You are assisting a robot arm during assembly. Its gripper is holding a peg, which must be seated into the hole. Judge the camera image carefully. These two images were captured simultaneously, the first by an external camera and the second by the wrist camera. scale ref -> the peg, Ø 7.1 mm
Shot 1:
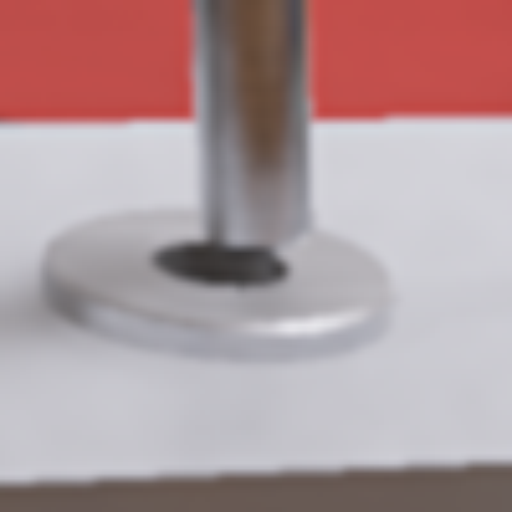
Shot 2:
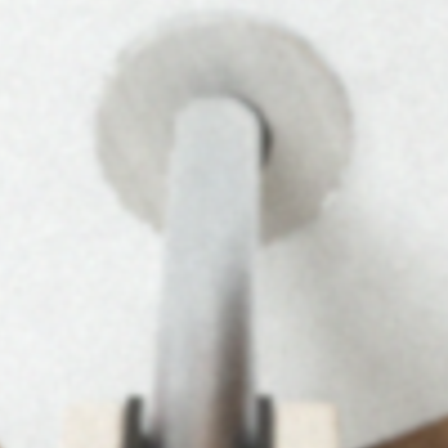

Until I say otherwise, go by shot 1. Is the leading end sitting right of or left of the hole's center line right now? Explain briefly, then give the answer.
Leading end at (256, 239), hole at (221, 264)
Gap along the axis ≈ 1.7 mm
Pushed straight in, it lands at (254, 267)
Its miss has a component of 33.7 px right
Scale that way ≈ 16.08 px/mm
Offset = 33.7 / 16.08 = 2.1 mm
=> right
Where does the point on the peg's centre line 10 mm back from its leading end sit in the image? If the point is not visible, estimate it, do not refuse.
(251, 79)
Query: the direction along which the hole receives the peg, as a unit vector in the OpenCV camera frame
[-0.10, 0.84, 0.53]
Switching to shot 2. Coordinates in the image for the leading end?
(216, 127)
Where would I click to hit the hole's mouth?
(221, 140)
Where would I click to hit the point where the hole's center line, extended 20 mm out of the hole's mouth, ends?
(209, 259)
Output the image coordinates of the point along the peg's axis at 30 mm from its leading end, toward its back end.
(205, 361)
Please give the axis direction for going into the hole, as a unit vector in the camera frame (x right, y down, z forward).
[0.02, -0.48, 0.87]
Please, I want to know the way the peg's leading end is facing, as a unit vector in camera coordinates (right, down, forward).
[0.00, -0.58, 0.81]
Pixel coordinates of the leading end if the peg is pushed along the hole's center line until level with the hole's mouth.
(217, 118)
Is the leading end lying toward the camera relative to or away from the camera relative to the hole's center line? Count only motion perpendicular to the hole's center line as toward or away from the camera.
toward
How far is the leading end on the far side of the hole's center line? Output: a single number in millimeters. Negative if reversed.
-2.0
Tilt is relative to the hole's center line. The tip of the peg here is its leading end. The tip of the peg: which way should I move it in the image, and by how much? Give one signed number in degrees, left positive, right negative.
-2°
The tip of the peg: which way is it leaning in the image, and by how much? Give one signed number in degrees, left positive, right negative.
2°
